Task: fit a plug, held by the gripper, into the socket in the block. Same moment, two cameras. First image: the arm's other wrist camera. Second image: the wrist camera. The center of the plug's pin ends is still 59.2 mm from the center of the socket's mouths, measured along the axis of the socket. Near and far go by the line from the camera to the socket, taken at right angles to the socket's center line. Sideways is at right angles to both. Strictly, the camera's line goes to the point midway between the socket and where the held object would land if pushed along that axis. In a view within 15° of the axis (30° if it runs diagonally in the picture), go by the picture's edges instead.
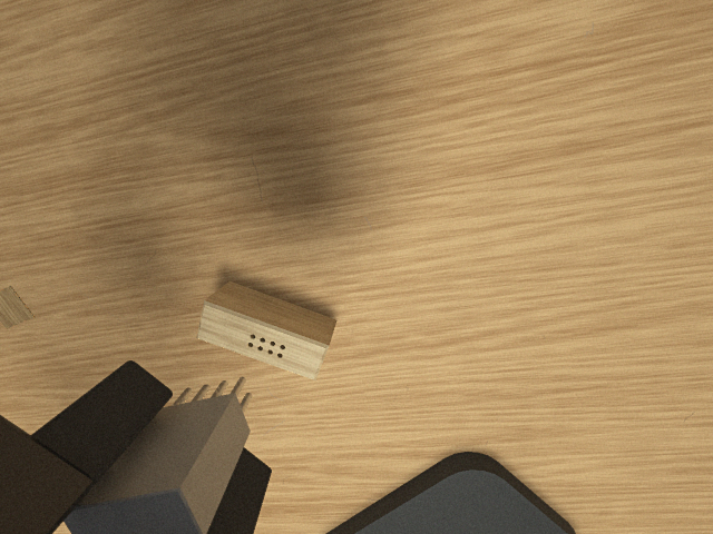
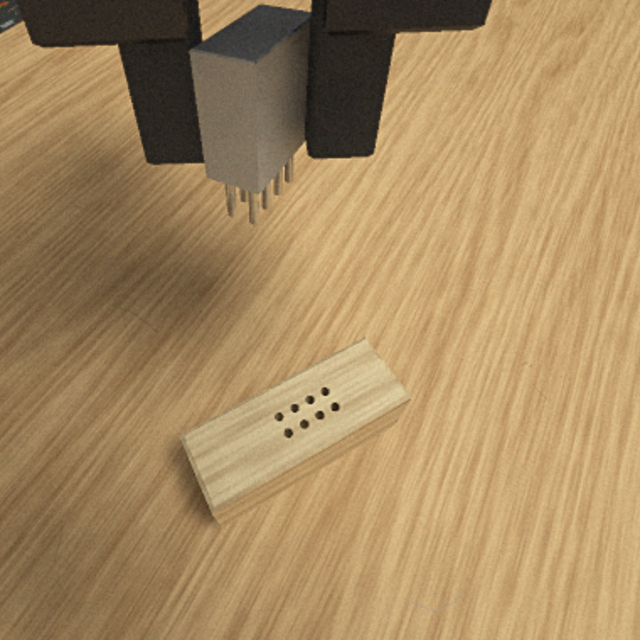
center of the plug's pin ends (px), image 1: (218, 393)
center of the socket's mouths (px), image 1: (266, 346)
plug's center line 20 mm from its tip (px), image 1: (176, 457)
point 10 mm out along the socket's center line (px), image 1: (258, 358)
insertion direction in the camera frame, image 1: [0.09, -0.32, 0.94]
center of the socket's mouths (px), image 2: (307, 411)
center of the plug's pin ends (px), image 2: (261, 196)
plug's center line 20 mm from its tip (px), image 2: (259, 107)
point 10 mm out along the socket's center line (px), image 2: (308, 398)
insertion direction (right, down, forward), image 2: [0.05, 0.59, 0.81]
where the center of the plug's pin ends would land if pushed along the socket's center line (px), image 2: (268, 331)
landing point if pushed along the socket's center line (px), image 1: (286, 300)
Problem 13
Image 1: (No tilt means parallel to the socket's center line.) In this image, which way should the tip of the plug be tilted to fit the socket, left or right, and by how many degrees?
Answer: Right, 2 degrees
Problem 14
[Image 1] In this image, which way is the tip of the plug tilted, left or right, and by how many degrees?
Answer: Left, 2 degrees
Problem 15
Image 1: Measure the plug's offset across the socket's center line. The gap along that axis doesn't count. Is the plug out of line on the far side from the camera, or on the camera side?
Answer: On the camera side, 27.4 mm.
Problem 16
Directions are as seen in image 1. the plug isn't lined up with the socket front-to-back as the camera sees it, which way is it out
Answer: forward, toward the camera
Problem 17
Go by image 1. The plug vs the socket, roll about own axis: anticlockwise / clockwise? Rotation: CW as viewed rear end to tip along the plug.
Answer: anticlockwise
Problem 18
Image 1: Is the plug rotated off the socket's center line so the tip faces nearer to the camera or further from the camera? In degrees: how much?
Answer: 6° further
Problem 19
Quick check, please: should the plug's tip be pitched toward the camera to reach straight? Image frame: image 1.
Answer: Yes
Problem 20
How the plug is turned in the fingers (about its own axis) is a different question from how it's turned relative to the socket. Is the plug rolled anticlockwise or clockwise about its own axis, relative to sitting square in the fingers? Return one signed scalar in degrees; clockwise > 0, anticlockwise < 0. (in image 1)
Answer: 30
